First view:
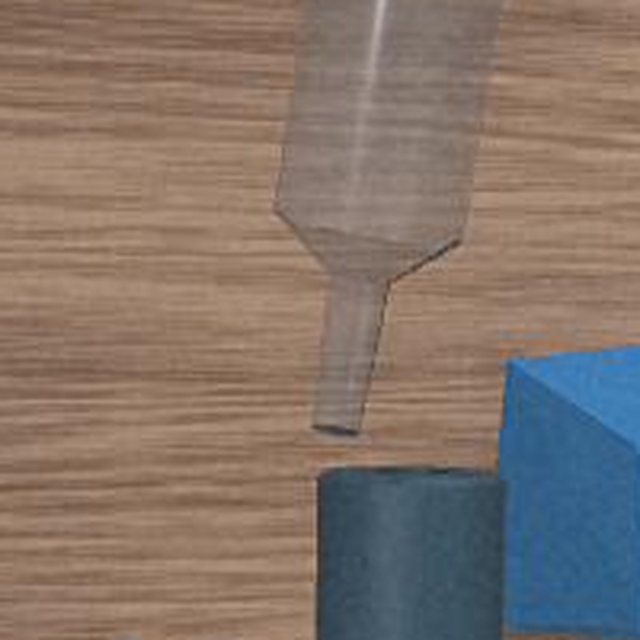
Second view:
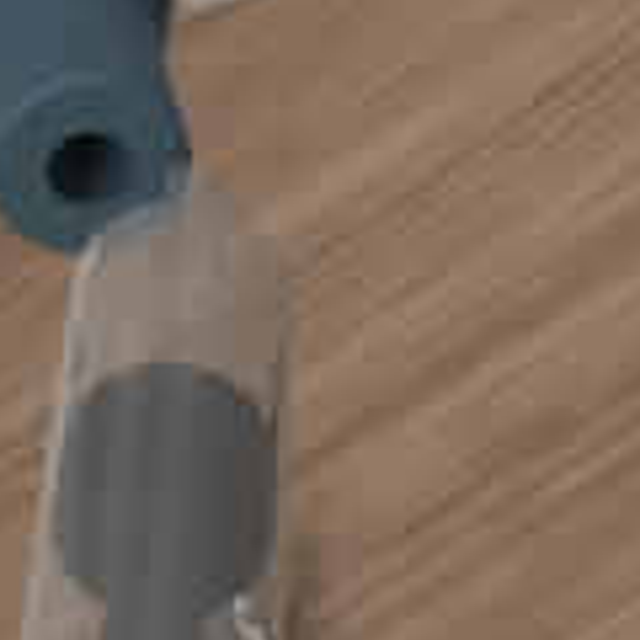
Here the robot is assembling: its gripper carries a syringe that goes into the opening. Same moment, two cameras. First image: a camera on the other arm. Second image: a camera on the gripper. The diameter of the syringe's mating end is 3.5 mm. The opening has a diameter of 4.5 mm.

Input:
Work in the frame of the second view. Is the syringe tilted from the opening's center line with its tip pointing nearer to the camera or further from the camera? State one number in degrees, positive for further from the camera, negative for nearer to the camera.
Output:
6

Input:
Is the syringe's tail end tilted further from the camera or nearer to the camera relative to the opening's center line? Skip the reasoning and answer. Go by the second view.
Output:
Nearer

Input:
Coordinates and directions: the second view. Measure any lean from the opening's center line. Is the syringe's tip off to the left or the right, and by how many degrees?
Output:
The right, 10°

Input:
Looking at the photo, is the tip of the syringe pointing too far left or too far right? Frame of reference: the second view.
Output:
It's pointing too far right.

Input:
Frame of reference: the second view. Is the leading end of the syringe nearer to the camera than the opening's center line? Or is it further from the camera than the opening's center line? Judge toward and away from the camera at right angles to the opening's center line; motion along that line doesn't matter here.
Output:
Further

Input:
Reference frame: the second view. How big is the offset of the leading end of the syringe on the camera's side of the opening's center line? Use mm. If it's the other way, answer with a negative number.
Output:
-1

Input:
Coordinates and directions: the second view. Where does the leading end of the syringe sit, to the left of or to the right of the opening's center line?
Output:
Right

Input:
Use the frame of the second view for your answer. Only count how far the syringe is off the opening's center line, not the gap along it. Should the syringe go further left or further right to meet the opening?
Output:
left
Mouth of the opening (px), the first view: (412, 471)
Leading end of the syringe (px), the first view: (335, 430)
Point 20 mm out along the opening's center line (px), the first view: (418, 118)
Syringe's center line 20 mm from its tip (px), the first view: (391, 85)
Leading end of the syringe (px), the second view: (193, 186)
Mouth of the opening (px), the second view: (89, 169)
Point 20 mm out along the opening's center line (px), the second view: (145, 383)
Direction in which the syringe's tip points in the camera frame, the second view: [0.00, -0.56, 0.83]
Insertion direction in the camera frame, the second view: [-0.19, -0.60, 0.77]
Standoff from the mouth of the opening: 2 mm
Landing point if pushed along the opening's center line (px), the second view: (187, 165)
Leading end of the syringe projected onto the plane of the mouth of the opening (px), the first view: (334, 467)

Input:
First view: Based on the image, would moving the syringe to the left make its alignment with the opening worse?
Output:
Yes

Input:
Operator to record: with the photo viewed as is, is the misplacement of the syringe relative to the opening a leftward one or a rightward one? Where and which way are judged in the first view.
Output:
Leftward
